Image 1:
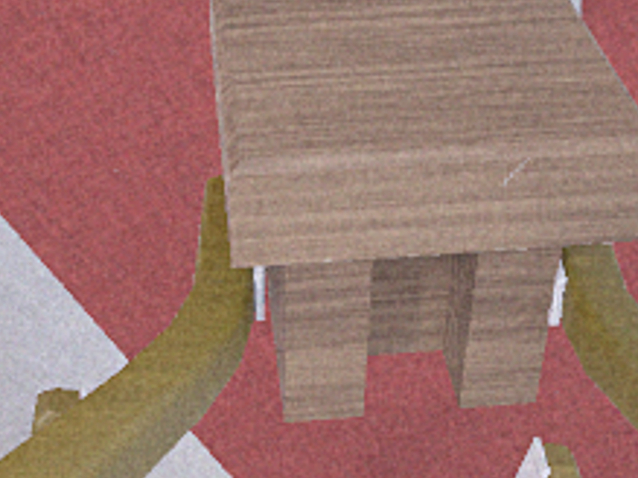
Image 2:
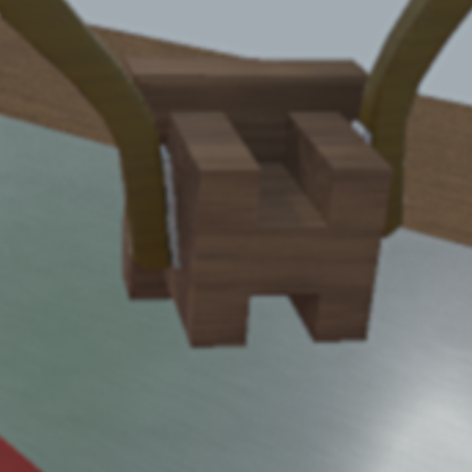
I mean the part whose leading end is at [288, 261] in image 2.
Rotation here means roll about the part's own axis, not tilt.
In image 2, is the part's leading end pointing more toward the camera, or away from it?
toward

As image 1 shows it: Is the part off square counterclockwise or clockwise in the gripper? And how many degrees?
counterclockwise, 7°
